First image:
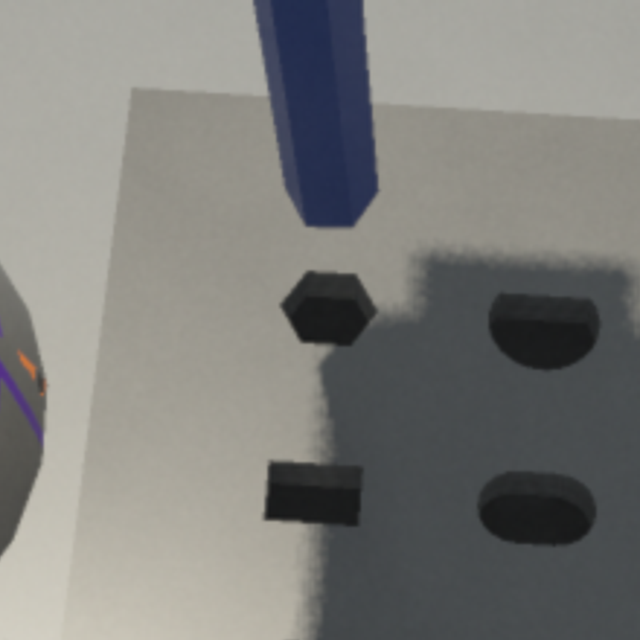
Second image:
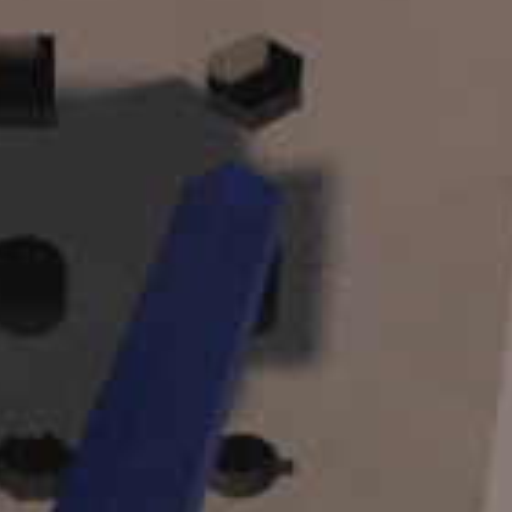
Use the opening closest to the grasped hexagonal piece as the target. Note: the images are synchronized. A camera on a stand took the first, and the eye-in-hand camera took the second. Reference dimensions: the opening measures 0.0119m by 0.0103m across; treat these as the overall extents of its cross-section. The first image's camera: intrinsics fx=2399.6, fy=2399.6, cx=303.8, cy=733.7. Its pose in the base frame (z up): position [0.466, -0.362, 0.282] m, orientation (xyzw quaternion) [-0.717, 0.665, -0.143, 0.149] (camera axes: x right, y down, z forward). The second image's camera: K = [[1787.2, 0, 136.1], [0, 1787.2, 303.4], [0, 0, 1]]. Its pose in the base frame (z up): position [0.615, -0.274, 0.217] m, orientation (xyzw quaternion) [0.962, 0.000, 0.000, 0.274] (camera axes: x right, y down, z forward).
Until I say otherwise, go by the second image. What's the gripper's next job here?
Swing the grasped hexagonal piece's tail end 10° right and 5° to the far side, pivoting on its tip. Shift the grasped hexagonal piece 3.5 mm right. Then guide it straight in.
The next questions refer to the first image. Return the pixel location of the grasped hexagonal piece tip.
(331, 190)
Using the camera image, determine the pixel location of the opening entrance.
(328, 308)
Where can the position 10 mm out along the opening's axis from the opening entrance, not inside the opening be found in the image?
(330, 259)
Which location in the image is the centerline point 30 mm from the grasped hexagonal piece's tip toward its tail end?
(314, 50)
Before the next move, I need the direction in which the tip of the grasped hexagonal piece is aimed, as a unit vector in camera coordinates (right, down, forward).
[0.07, 0.23, 0.97]
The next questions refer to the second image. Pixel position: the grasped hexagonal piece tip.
(233, 208)
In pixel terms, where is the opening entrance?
(254, 82)
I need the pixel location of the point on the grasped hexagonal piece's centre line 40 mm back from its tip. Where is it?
(155, 433)
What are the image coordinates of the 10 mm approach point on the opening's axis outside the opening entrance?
(259, 123)
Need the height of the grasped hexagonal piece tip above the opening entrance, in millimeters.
27.8 mm
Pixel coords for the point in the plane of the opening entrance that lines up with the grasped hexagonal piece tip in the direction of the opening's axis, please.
(221, 83)
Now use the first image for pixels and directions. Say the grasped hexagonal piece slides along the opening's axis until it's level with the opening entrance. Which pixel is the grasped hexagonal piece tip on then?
(327, 333)
